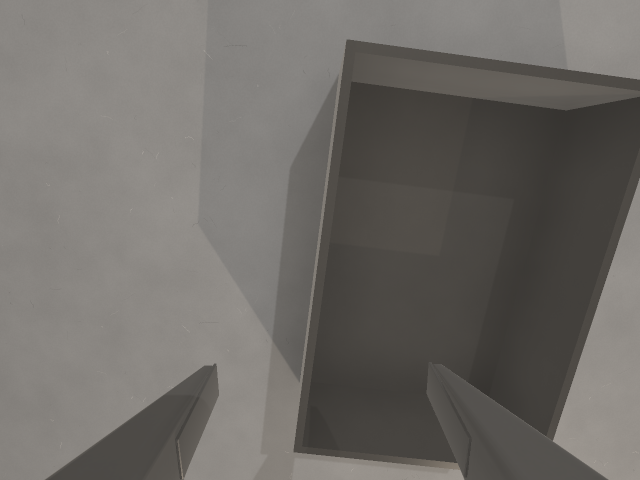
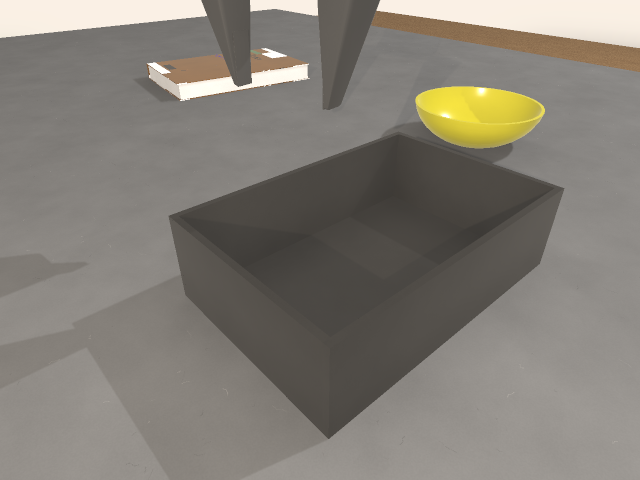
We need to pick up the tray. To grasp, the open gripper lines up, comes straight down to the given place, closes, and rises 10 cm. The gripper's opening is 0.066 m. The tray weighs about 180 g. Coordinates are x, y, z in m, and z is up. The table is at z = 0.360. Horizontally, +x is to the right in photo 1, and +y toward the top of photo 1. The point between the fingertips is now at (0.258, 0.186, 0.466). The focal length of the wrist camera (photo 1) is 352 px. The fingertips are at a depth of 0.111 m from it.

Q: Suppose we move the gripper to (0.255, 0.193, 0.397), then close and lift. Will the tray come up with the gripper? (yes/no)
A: yes

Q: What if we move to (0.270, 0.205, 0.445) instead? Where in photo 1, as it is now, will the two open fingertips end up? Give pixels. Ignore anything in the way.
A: (263, 297) and (446, 296)

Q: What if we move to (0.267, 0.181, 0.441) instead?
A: (260, 349) and (431, 348)

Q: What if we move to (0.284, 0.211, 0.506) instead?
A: (287, 390) and (638, 388)

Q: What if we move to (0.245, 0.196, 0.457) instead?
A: (185, 334) and (383, 333)

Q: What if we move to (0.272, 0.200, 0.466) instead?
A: (260, 338) and (476, 337)

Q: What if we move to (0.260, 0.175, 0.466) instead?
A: (228, 409) and (433, 408)

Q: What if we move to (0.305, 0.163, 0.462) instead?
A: (364, 429) and (558, 428)

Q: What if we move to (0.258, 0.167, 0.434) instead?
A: (242, 370) and (401, 369)
